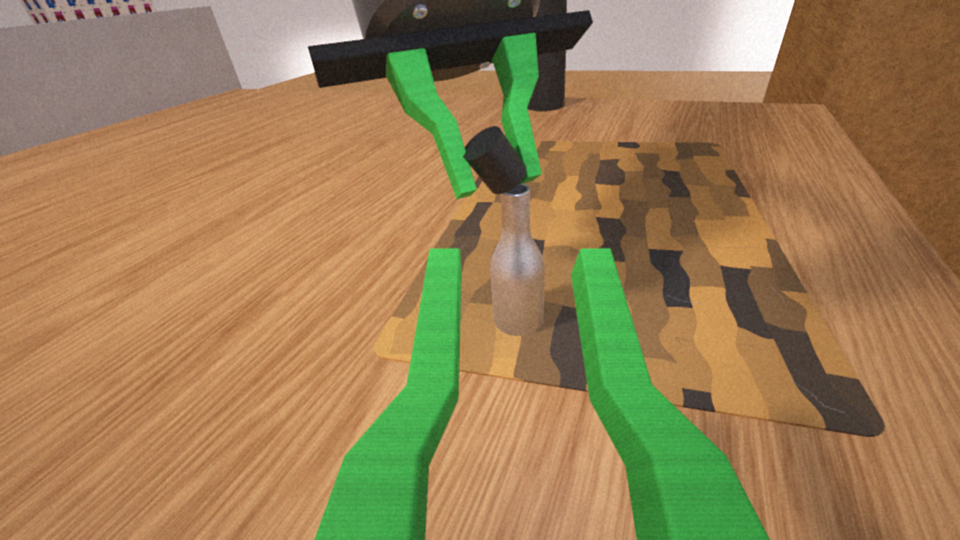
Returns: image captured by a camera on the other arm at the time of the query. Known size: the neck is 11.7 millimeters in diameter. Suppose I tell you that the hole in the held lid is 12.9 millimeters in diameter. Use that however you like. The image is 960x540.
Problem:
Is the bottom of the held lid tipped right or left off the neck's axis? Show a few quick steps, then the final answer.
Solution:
Bottom at [508, 178]
10 mm back along its center line: [494, 159]
If it were straight, that would be at [507, 153]
The difference has a component of 13.2 px left
At about 2.69 px/mm, that's 13.2 / 2.69 = 4.9 mm
Its back end leans asin(4.9 / 10) = 29° that way, so its bottom points right
Answer: Right
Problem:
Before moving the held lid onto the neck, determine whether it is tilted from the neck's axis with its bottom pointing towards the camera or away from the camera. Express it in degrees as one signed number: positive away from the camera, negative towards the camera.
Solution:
13
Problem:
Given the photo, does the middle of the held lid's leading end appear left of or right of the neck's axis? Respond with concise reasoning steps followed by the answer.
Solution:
Bottom at [508, 178], neck at [514, 188]
Gap along the axis ≈ 5.4 mm
Pushed straight on, it lands at [508, 191]
Its miss has a component of 6.4 px left
Scale that way ≈ 2.54 px/mm
Offset = 6.4 / 2.54 = 2.5 mm
Answer: Left
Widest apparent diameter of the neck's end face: 29 px
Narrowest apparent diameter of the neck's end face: 13 px
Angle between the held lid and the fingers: 46 deg
